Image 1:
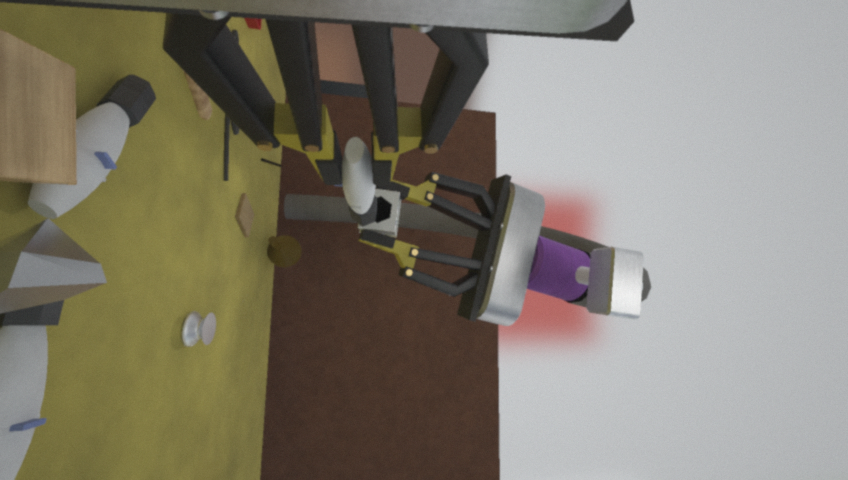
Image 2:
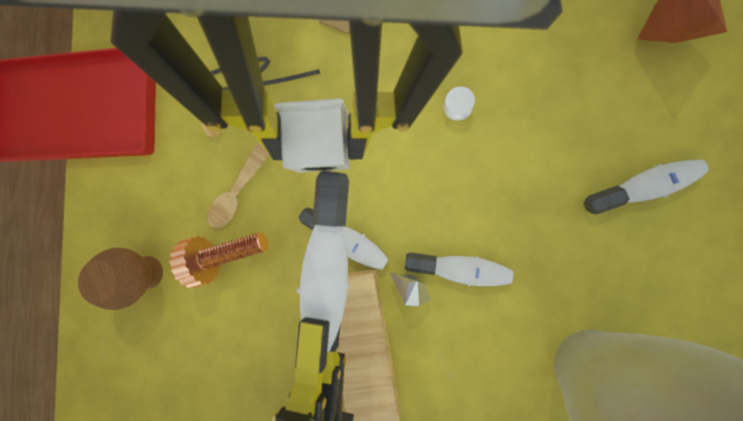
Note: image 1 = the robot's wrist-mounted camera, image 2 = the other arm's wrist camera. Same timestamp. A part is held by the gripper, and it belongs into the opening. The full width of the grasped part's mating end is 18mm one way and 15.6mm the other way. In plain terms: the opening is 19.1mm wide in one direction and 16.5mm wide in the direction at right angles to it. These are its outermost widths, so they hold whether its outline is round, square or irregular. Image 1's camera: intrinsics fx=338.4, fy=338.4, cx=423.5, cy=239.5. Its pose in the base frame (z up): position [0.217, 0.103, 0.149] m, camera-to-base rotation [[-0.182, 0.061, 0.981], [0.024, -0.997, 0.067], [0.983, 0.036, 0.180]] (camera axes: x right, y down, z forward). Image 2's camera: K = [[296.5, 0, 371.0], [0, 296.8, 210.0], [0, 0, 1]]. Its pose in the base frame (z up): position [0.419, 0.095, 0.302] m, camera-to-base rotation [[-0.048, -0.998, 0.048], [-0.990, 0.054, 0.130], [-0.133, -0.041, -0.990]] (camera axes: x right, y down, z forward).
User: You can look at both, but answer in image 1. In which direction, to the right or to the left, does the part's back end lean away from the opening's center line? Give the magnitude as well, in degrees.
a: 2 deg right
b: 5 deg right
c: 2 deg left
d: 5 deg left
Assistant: a
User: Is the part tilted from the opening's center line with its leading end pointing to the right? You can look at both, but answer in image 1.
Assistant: No
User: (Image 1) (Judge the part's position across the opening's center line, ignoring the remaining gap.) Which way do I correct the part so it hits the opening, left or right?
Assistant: right
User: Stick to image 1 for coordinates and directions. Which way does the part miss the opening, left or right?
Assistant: left
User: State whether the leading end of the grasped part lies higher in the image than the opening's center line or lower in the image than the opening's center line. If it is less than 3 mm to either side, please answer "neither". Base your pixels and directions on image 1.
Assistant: Lower
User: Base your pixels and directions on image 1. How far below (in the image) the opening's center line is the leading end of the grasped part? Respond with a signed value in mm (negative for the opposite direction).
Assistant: 4.3
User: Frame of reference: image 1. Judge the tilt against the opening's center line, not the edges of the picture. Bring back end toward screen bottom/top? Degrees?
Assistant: Toward screen bottom, 8°
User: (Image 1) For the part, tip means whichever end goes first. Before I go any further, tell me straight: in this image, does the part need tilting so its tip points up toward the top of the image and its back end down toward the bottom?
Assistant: Yes
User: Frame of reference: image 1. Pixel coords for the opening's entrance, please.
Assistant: (379, 209)
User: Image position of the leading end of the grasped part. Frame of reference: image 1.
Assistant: (364, 215)
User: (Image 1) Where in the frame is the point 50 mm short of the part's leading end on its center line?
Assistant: (360, 189)
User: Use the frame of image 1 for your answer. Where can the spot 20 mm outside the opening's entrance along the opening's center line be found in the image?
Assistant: (377, 204)
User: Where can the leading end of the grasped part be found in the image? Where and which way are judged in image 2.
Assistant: (333, 172)
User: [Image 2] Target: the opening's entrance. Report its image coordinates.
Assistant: (319, 168)
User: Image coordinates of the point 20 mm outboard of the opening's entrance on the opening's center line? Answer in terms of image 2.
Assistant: (322, 208)
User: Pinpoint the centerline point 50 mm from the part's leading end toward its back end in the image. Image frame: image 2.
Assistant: (325, 266)
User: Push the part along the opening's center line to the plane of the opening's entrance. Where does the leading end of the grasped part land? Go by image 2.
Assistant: (333, 169)
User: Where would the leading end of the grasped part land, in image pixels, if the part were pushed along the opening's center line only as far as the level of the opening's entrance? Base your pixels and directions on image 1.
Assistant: (364, 215)
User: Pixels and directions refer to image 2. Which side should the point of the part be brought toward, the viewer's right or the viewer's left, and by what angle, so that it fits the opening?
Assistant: The viewer's left, 8°
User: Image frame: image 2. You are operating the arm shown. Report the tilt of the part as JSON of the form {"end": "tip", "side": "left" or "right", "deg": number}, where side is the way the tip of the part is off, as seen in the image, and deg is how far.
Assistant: {"end": "tip", "side": "right", "deg": 8}
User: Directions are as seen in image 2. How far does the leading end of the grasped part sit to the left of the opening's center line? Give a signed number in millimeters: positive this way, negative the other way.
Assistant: -6.9
